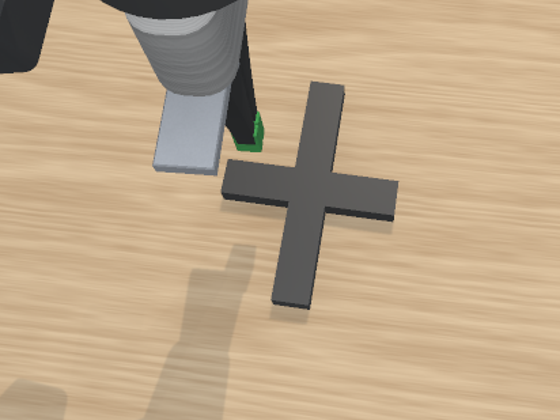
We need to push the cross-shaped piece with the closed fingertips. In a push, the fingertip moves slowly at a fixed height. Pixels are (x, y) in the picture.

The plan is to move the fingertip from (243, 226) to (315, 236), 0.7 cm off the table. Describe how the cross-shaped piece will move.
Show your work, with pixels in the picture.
In the picture, it goes mostly right.
The center of mass is at (310, 190).
The push's line passes below the center of mass.
Pushing right, below the center of mass, turns it counterclockwise.
Answer: It slides, and turns counterclockwise by about 20° (seen from above).
